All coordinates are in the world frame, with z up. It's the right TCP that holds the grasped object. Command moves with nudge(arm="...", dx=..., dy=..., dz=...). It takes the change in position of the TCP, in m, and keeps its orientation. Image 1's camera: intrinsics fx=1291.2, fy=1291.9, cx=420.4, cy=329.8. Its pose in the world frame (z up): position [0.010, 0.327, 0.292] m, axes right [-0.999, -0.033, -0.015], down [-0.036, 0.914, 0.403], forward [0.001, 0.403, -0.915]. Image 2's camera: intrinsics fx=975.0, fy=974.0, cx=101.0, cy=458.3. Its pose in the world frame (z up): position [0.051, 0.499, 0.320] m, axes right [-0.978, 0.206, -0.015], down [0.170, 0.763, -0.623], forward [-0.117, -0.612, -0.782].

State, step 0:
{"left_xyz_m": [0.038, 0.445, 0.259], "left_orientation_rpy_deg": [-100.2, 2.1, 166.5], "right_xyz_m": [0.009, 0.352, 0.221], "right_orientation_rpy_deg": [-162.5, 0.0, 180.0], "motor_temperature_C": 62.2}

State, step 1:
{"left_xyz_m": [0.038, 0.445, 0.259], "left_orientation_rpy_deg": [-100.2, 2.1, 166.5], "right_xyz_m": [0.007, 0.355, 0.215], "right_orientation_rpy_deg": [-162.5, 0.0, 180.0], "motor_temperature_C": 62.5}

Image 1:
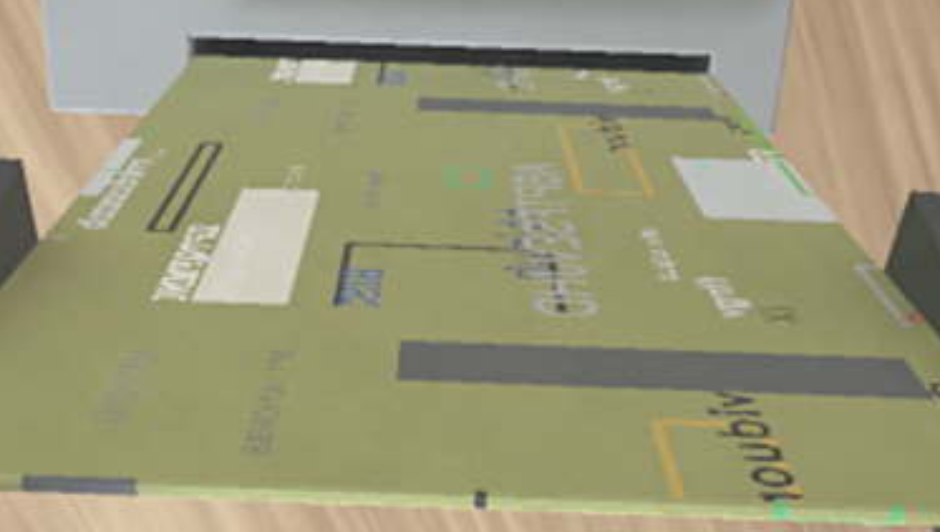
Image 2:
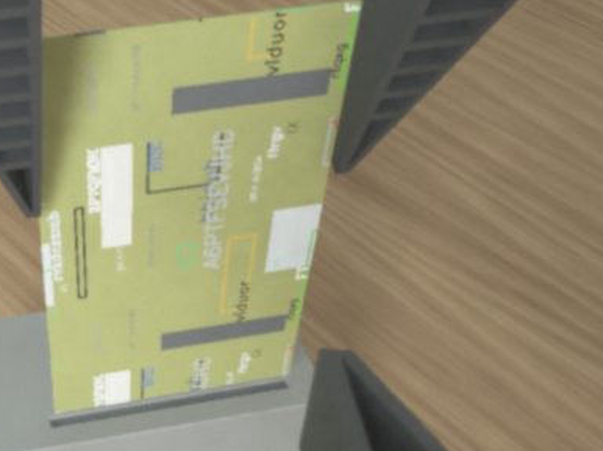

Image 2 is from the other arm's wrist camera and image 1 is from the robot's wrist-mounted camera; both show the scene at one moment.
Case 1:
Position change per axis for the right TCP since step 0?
[-0.002, 0.003, -0.006]
